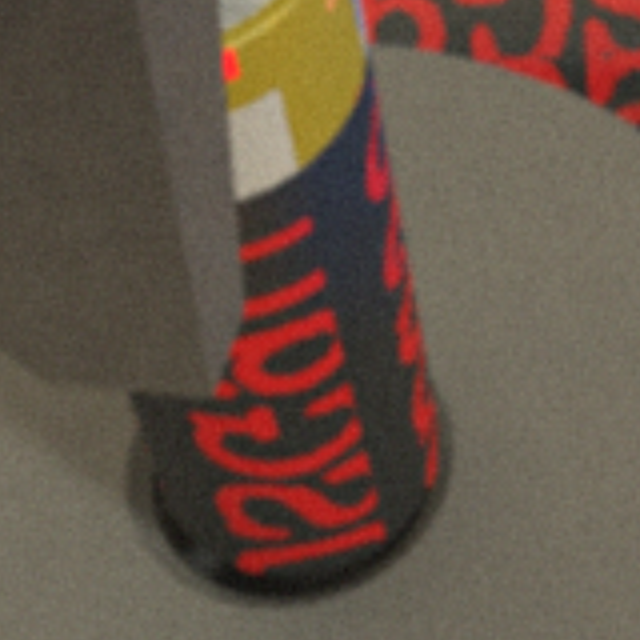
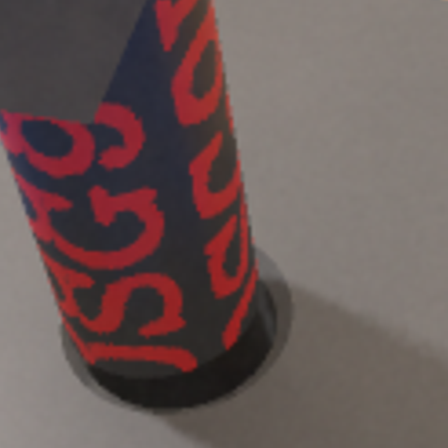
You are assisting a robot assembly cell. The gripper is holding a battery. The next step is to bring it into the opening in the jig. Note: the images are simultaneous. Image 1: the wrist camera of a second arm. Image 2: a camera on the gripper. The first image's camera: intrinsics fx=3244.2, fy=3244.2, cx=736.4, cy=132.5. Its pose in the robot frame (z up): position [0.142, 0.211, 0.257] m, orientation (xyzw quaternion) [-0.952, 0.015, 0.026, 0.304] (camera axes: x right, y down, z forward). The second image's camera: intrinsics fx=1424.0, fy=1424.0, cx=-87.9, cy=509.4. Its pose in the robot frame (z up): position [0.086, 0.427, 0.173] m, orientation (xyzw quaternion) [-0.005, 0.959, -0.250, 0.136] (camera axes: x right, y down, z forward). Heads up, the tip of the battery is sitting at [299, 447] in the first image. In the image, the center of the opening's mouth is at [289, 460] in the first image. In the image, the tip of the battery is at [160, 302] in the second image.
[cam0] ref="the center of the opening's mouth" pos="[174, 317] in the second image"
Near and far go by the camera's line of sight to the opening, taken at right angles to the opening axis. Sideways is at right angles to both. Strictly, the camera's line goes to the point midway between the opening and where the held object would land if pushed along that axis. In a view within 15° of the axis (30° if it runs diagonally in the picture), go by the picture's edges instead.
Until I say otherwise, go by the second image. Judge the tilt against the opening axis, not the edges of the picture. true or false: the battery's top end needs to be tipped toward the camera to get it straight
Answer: true
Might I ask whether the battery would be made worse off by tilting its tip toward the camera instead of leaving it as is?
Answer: Yes
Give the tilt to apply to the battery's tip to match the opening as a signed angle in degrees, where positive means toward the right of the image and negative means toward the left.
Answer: -2°
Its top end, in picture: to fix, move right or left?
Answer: right
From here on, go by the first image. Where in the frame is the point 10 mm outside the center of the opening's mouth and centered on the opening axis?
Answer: [266, 392]
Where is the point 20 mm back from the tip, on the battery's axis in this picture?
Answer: [265, 322]
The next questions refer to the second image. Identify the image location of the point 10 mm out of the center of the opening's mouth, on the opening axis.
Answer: [164, 259]
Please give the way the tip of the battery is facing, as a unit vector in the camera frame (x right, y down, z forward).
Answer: [0.30, 0.54, 0.78]
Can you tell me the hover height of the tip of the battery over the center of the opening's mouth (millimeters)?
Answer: 2 mm
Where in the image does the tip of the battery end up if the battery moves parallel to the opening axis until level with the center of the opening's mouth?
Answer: [163, 316]
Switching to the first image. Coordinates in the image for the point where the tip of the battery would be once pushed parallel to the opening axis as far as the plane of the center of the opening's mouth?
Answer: [305, 463]
